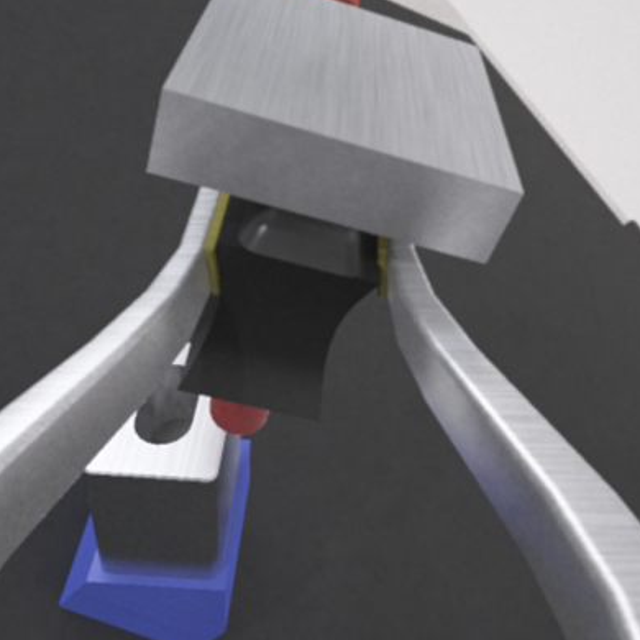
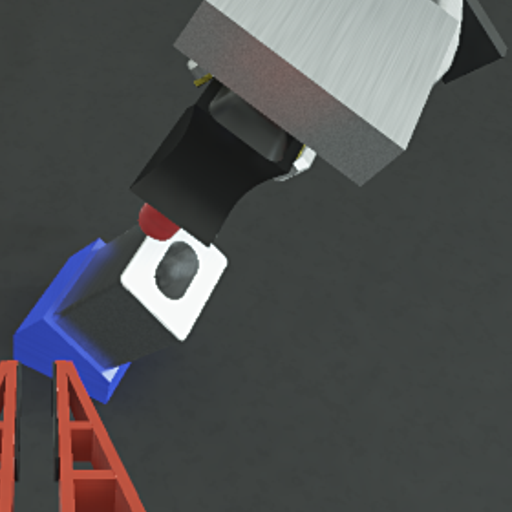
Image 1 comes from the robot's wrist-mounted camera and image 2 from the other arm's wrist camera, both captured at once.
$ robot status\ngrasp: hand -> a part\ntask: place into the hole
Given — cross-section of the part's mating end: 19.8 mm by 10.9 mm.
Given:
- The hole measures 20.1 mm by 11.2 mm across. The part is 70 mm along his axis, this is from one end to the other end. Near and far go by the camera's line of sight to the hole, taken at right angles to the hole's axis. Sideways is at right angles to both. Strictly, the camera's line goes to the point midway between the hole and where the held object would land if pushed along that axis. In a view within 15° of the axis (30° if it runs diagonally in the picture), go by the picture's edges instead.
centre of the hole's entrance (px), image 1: (169, 402)
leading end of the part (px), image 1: (241, 393)
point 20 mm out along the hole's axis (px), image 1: (163, 329)
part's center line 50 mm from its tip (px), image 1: (314, 181)
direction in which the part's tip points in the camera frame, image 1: [-0.31, 0.78, 0.54]
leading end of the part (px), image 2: (163, 213)
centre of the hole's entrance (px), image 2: (177, 269)
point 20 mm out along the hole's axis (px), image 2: (229, 242)
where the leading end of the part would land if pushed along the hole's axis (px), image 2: (144, 225)
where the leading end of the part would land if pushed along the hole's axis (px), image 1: (240, 420)
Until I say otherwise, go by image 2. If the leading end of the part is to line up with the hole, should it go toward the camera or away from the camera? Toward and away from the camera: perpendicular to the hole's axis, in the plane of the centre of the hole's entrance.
away
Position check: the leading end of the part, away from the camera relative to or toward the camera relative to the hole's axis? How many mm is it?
toward, 2.2 mm
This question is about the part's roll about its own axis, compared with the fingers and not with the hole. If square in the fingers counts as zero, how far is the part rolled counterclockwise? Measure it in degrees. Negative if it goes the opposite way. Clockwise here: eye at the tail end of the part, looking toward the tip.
0.1
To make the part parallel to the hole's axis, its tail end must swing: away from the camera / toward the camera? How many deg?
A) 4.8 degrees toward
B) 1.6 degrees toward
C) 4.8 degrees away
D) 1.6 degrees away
C
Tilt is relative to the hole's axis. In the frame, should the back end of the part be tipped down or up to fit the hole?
down
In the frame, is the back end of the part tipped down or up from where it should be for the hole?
up
